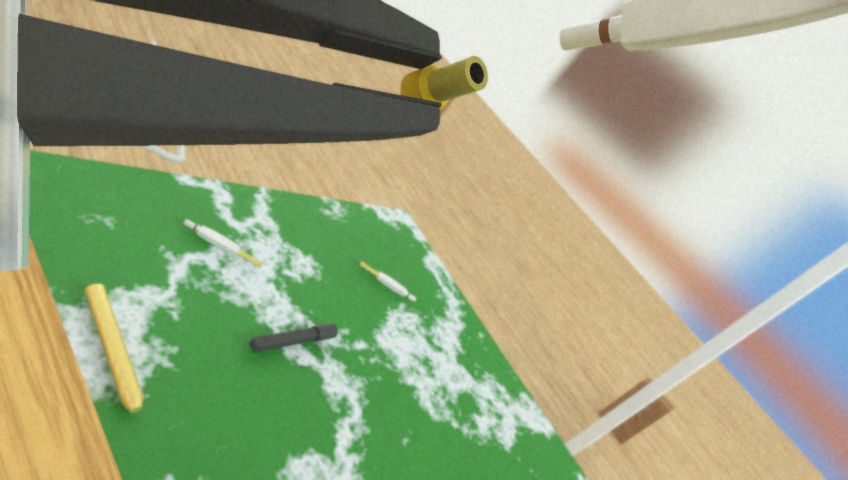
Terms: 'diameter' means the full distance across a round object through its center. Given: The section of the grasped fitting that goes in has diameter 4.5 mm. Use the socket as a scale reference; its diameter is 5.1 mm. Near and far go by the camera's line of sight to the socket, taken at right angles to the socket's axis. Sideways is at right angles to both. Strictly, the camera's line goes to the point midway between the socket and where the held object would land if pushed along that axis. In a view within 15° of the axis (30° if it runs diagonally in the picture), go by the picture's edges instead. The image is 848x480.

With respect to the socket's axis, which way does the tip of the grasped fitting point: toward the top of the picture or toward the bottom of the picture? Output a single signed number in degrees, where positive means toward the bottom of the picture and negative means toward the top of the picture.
-7.0

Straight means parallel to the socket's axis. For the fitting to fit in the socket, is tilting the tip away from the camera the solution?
Yes

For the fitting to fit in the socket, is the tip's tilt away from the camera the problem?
No

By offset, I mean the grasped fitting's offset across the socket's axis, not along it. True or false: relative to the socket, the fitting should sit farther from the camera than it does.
True

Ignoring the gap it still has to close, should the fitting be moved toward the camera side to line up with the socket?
No

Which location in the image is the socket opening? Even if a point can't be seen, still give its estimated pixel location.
[476, 73]

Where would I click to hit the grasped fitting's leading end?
[563, 39]

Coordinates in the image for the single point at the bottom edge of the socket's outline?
[479, 83]

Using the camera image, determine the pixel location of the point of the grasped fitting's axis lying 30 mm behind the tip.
[733, 5]

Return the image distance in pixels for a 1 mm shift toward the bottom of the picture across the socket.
4.3

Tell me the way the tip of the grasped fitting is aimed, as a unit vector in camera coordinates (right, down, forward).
[-0.79, -0.05, 0.61]

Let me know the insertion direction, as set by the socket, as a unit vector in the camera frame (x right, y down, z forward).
[-0.68, 0.01, 0.73]

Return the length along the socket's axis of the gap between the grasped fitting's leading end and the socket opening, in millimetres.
25.4 mm

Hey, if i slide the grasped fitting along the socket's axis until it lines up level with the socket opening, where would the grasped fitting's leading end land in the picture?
[472, 70]
